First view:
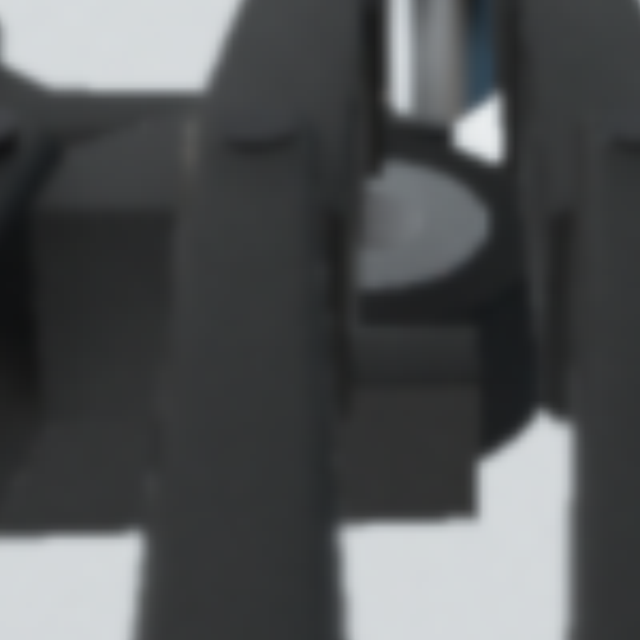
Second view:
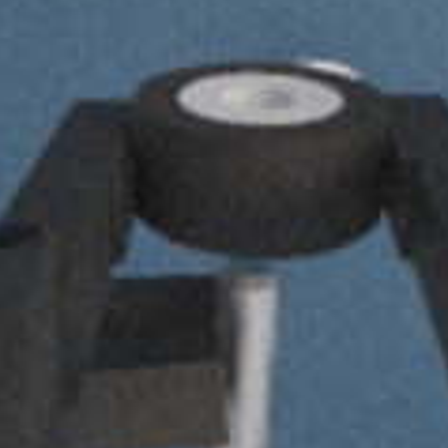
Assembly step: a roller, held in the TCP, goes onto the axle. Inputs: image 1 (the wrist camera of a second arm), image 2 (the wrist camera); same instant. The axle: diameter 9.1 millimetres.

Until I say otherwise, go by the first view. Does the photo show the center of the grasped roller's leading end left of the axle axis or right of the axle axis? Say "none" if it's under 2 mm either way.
Left
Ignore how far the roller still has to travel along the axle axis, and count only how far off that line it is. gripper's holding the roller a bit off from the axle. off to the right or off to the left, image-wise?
to the left
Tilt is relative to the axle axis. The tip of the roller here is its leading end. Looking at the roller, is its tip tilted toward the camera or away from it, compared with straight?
away
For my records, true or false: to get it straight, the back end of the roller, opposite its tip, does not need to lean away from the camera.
False
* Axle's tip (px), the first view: (440, 106)
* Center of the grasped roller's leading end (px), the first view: (368, 220)
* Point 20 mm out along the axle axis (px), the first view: (441, 303)
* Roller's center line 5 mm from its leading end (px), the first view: (369, 270)
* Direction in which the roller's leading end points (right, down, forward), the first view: [-0.01, -0.93, -0.36]
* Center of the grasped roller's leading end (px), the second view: (256, 207)
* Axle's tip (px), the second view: (249, 266)
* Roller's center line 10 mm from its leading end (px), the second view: (259, 134)
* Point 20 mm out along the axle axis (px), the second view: (259, 129)
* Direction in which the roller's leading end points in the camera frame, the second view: [-0.01, 0.96, 0.27]
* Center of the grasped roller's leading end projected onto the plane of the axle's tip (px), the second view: (251, 287)
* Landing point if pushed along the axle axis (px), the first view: (366, 106)
